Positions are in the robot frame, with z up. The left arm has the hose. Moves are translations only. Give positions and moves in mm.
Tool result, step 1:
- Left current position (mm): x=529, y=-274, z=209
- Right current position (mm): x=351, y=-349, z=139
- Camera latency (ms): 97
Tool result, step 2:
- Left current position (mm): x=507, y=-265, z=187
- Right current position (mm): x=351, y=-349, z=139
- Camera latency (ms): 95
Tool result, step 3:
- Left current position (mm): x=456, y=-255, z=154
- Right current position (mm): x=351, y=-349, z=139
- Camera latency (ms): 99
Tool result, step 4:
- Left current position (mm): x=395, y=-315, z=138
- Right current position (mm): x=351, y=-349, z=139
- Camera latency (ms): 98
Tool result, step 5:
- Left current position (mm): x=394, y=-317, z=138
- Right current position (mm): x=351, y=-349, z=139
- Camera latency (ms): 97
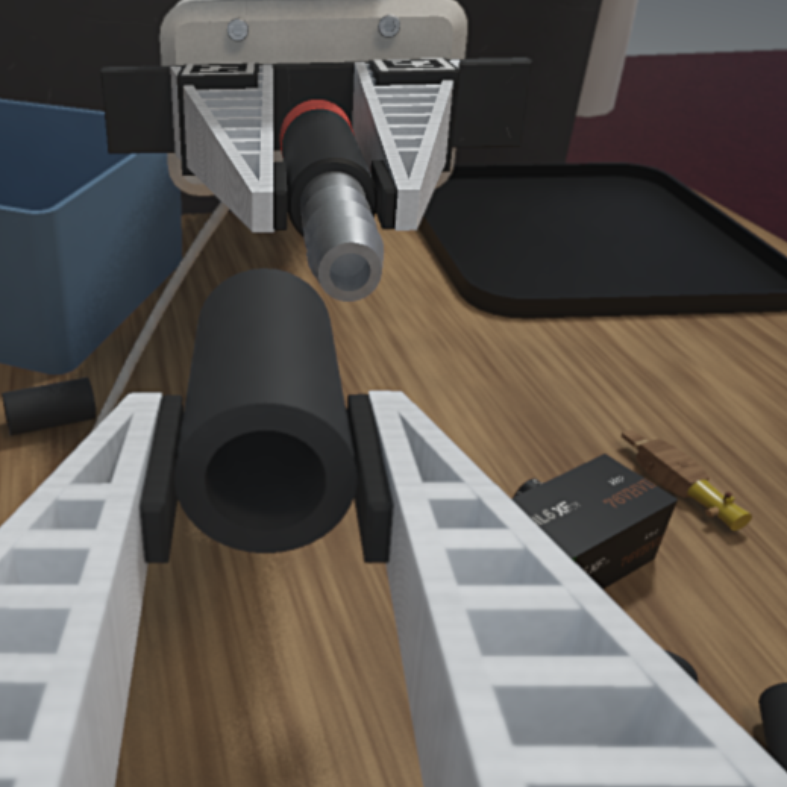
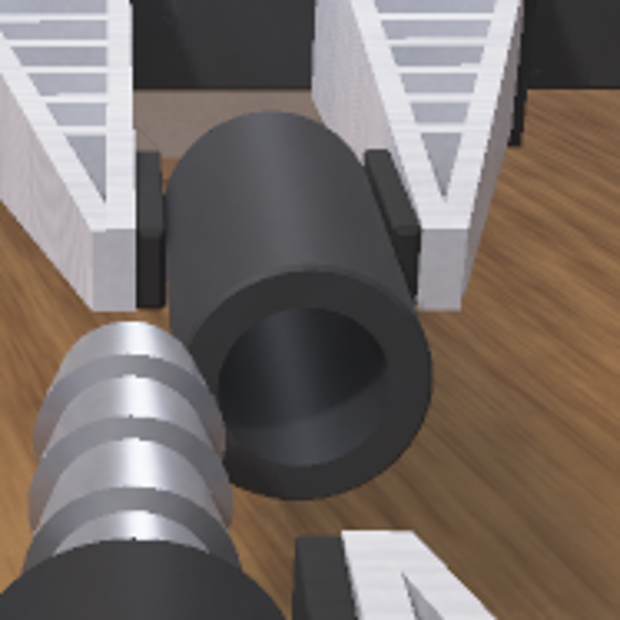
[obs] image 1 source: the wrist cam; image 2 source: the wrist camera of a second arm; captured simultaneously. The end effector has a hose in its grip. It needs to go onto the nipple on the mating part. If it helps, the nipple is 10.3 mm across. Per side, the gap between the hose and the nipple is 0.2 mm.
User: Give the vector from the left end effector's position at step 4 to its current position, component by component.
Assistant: x=-1, y=-2, z=0
